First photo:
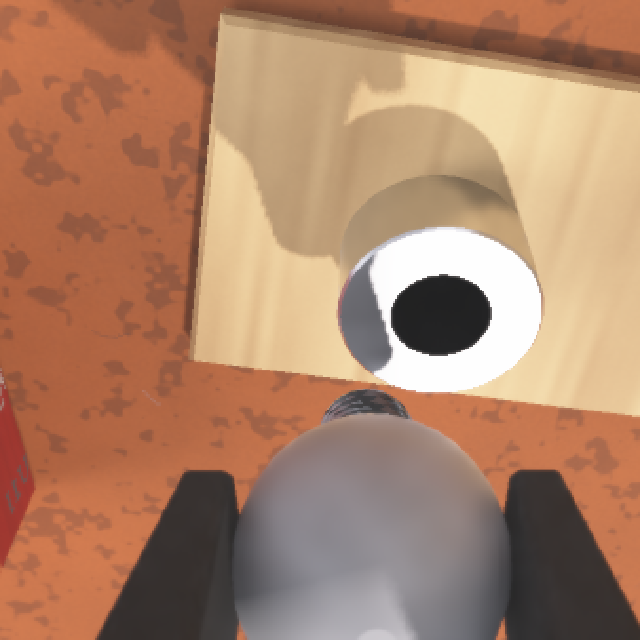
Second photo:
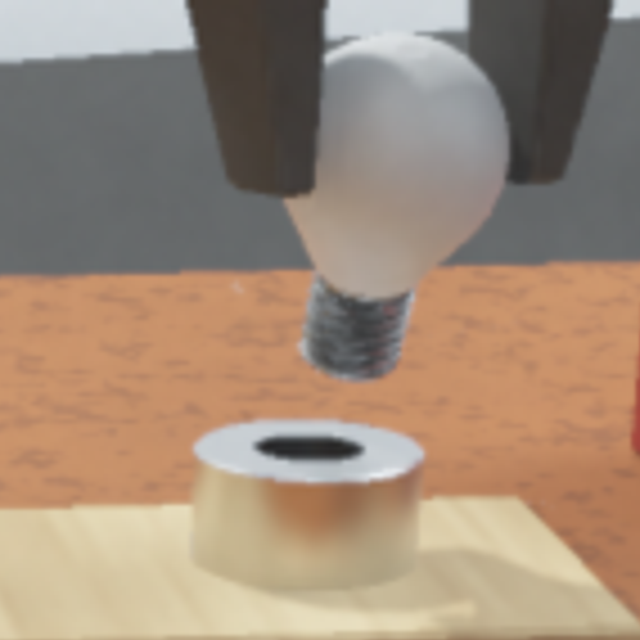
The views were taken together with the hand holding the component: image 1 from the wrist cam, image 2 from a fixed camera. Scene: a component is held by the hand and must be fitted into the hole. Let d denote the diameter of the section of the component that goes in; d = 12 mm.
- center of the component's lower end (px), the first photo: (365, 432)
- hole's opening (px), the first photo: (441, 316)
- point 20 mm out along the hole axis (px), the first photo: (455, 436)
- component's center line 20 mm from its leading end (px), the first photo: (369, 517)
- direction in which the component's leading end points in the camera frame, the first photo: [-0.04, -0.14, 0.99]
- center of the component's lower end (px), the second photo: (348, 355)
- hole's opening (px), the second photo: (309, 448)
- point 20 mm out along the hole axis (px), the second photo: (319, 273)
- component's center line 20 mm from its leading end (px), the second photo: (380, 207)
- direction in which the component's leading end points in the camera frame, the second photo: [-0.05, 0.72, 0.69]
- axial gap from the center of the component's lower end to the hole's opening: 7.3 mm
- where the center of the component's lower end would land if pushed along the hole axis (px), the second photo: (345, 416)
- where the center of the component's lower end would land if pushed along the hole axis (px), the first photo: (365, 391)

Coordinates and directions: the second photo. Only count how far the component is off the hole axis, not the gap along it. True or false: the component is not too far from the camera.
False

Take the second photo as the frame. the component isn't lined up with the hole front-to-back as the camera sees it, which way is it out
back, away from the camera

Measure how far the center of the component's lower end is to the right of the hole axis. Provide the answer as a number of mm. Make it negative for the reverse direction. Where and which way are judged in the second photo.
3.9

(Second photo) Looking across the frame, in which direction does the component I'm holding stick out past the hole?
To the right.

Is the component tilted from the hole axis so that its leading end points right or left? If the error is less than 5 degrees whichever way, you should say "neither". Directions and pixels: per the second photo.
left

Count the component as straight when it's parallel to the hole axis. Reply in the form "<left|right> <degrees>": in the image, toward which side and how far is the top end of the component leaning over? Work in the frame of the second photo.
right 7.0

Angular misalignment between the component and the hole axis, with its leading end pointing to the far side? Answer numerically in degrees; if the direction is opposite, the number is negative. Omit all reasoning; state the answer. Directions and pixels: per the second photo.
20.0
